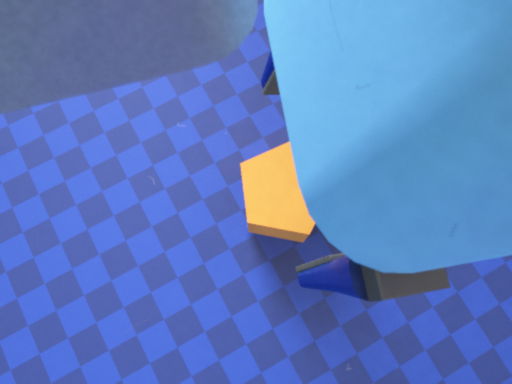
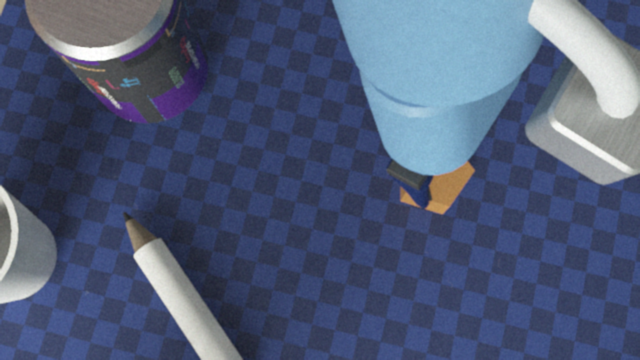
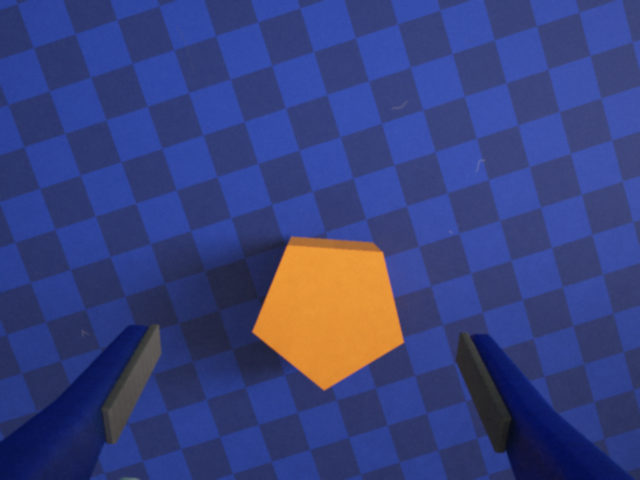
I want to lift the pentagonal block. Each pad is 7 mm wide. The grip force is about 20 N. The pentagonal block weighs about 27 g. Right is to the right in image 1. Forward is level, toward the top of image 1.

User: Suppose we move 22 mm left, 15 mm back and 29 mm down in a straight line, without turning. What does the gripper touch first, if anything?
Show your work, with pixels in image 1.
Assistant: Path of the gripper's tip: (287, 176) to (229, 231)
Height above the table: 63 mm to 34 mm
Nothing is in the way.
Answer: Nothing
